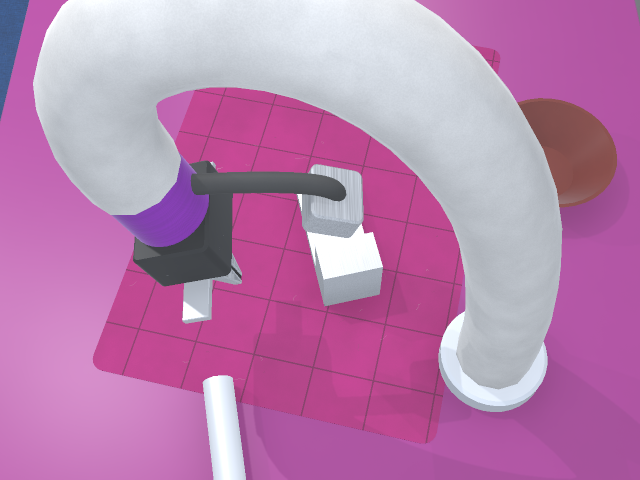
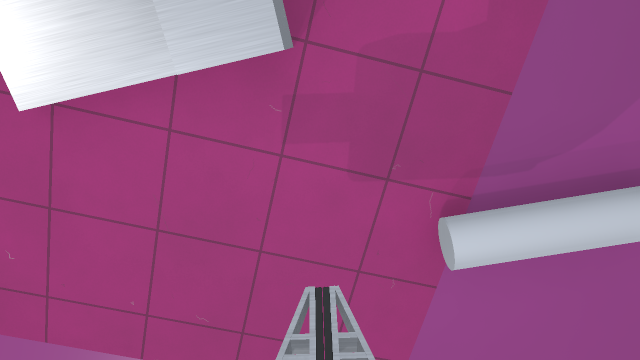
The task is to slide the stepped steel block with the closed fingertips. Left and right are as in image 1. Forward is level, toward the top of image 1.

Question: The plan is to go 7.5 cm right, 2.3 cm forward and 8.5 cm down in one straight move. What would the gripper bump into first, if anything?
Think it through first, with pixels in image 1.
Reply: Path of the gripper's tip: (238, 278) to (331, 295)
Height above the table: 8.4 cm to -0.1 cm
After 9.8 cm, a finger hits the stepped steel block at (321, 288).
Answer: The stepped steel block
